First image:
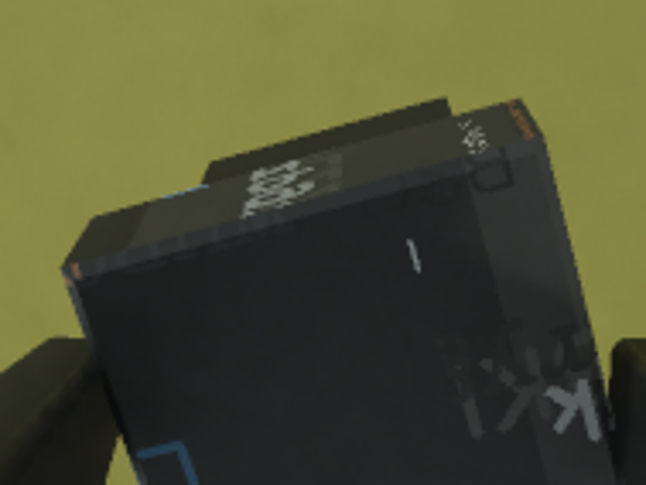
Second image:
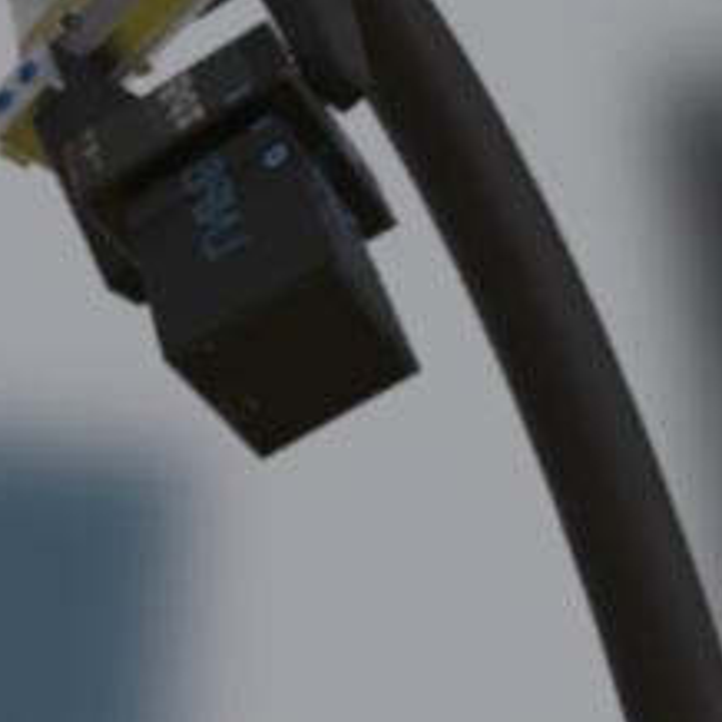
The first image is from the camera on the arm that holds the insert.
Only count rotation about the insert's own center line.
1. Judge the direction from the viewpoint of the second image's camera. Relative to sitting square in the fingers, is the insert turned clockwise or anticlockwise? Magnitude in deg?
Clockwise, 16 degrees

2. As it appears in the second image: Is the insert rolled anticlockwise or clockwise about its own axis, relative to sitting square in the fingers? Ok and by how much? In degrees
Clockwise, 16 degrees

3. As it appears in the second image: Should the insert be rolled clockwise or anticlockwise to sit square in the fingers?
Anticlockwise

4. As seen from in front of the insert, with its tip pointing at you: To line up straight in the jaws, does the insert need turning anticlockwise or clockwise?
Anticlockwise
